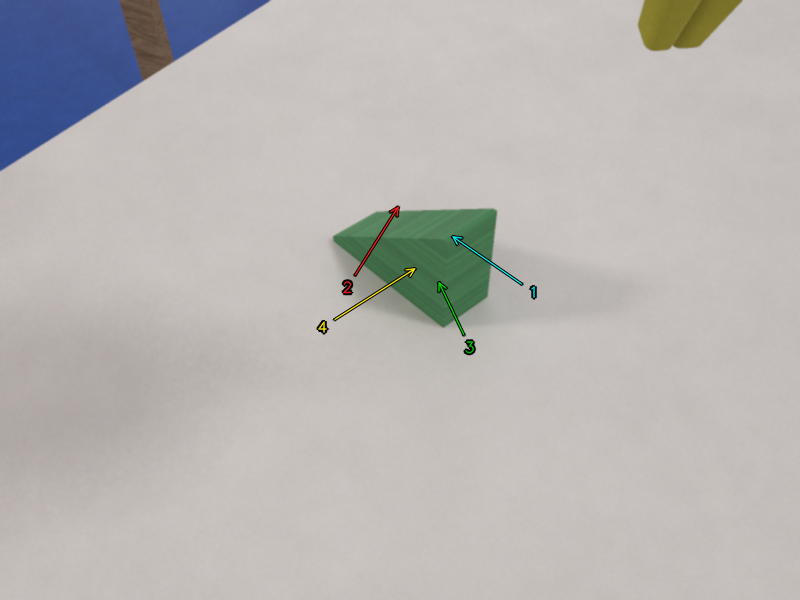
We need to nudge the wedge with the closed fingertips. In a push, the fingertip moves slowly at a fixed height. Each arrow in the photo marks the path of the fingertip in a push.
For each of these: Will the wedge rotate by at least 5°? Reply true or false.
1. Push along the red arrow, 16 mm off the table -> true
